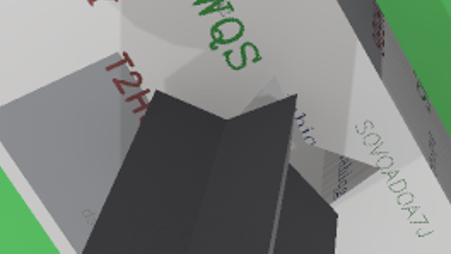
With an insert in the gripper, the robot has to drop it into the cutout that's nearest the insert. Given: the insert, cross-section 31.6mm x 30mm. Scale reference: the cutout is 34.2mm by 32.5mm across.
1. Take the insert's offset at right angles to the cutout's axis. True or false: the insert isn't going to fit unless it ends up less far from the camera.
False
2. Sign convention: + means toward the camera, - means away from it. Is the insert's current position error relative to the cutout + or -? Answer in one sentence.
The error is +.
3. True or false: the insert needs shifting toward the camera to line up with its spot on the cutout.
False
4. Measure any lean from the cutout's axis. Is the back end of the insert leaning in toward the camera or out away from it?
toward
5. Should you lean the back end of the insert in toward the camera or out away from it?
away
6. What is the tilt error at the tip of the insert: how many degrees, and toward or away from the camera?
3° away from the camera
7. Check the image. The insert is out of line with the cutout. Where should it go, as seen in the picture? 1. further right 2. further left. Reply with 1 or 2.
1
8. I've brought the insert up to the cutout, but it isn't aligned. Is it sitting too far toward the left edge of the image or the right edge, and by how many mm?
The left edge, 4.5 mm
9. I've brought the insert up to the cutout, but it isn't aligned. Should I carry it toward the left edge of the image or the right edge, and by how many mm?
The right edge, 4.5 mm
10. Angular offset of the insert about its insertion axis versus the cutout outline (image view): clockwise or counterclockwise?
clockwise
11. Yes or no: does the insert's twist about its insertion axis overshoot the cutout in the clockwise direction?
Yes
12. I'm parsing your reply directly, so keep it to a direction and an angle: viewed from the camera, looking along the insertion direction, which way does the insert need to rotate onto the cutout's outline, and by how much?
counterclockwise 28°
